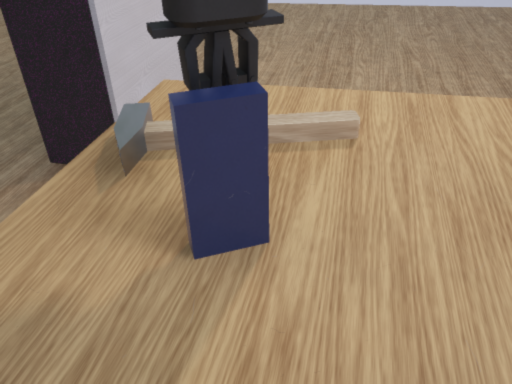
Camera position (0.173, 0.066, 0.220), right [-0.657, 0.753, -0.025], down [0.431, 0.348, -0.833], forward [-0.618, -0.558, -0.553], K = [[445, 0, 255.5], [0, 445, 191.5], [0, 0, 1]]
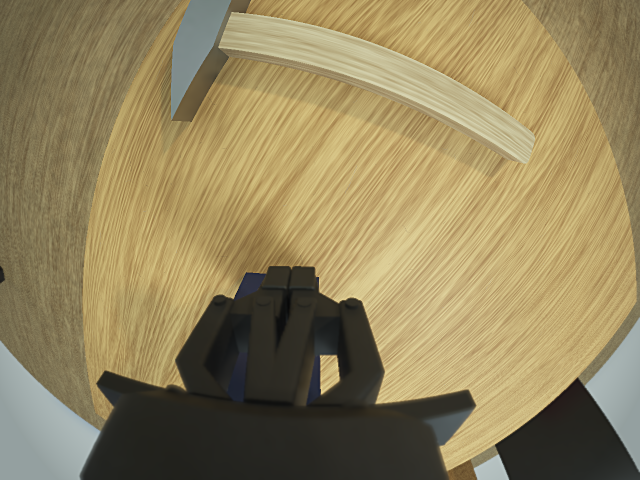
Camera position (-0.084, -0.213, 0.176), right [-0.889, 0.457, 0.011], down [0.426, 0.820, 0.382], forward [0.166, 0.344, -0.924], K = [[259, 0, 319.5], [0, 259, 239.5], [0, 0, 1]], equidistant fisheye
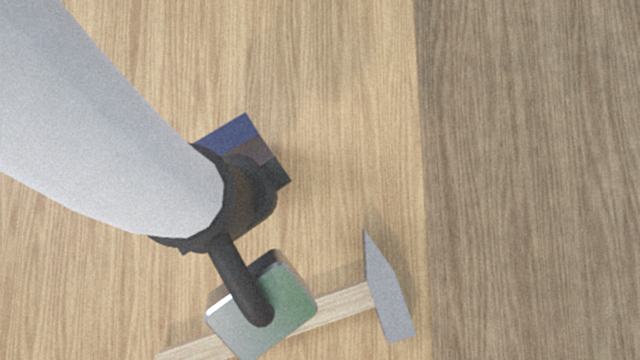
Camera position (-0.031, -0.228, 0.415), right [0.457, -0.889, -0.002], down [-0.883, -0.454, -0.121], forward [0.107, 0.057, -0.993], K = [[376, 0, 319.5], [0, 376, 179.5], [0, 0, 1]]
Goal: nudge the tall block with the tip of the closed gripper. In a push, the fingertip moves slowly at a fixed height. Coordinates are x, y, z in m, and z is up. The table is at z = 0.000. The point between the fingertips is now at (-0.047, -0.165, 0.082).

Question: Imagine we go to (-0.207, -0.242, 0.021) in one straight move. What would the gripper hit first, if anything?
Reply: Nothing
